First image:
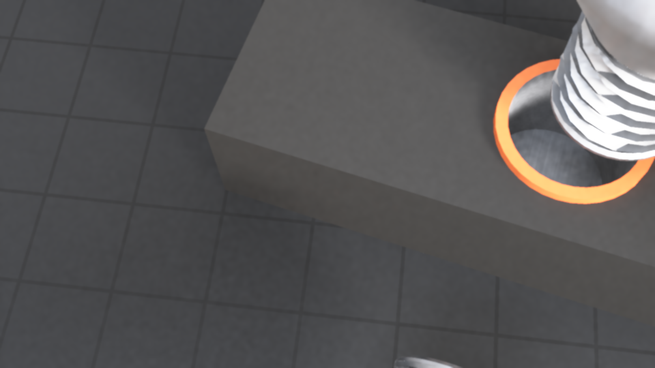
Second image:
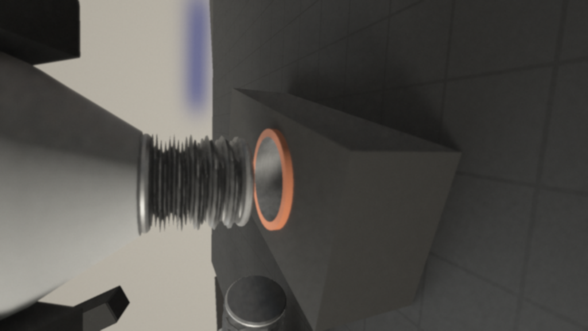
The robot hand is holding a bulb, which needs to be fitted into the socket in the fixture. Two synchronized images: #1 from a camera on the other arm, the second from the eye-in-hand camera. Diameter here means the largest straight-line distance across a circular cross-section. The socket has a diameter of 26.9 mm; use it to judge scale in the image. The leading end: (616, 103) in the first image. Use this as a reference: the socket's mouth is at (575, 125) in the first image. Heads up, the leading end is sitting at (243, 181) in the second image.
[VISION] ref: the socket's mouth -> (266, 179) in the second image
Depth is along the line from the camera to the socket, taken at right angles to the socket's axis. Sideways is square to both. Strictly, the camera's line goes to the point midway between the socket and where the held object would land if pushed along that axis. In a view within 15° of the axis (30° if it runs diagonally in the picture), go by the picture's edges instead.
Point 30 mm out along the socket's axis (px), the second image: (163, 182)
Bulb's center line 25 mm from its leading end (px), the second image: (146, 183)
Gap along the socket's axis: 8.9 mm
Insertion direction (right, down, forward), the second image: [0.91, -0.01, 0.41]
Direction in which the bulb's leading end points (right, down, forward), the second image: [0.91, 0.01, 0.41]
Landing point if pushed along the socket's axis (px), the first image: (601, 126)
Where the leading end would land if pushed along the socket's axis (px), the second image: (272, 180)
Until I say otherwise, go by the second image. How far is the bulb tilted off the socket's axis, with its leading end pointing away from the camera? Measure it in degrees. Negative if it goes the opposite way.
0
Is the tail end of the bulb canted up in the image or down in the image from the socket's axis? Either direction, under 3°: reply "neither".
neither
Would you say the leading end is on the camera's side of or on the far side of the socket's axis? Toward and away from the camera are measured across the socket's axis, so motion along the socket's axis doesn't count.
Camera's side
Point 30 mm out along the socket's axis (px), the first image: (630, 36)
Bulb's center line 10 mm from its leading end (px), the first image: (635, 73)
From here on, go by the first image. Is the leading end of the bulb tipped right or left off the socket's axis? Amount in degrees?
1° right
